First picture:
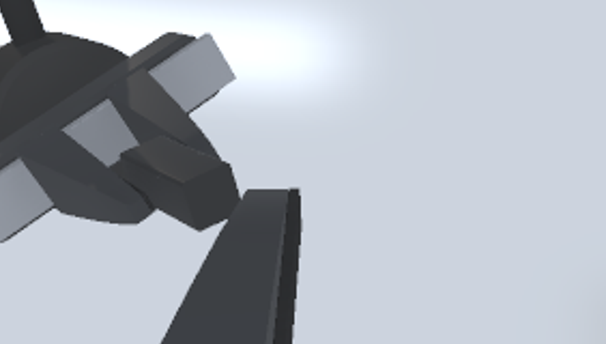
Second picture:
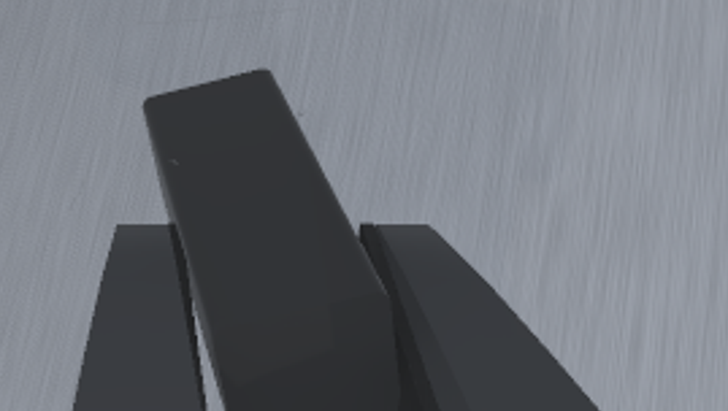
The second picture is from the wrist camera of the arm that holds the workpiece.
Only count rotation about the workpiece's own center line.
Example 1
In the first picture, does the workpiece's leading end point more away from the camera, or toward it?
Toward
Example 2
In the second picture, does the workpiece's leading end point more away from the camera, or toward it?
Away
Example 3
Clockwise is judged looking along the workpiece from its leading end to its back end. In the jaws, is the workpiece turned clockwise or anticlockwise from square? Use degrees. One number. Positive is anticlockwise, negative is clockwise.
-13.6
